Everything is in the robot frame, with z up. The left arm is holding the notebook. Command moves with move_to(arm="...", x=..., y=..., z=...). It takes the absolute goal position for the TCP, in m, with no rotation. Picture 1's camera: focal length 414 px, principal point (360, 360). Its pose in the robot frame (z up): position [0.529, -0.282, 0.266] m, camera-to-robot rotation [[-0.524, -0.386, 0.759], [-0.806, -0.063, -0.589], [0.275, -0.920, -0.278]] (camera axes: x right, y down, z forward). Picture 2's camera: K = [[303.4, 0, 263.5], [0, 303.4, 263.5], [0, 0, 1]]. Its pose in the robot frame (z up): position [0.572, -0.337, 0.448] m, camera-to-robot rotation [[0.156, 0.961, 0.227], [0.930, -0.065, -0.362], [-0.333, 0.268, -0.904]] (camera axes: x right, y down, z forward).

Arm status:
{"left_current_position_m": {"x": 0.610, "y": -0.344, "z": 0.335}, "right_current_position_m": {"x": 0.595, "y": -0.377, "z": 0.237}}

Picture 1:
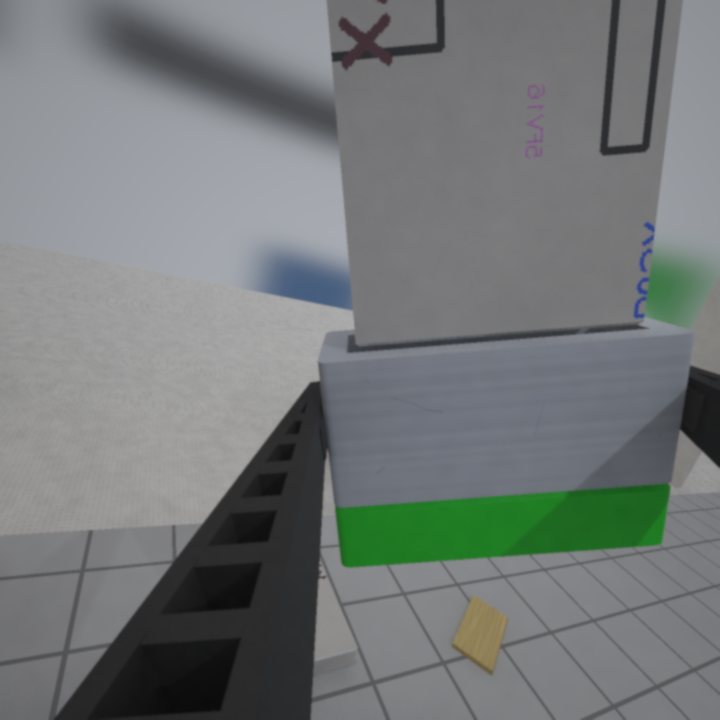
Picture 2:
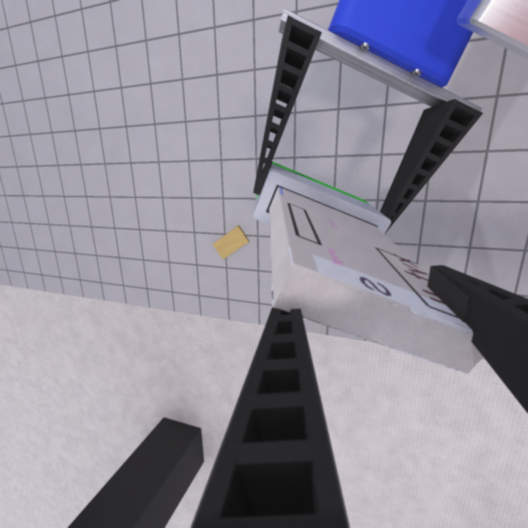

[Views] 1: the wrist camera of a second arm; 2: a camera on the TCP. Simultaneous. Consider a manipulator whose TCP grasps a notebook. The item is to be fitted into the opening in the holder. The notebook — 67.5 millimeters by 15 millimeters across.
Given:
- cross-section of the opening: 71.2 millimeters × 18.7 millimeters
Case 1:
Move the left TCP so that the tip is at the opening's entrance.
move_to(arm="left", x=0.611, y=-0.345, z=0.334)
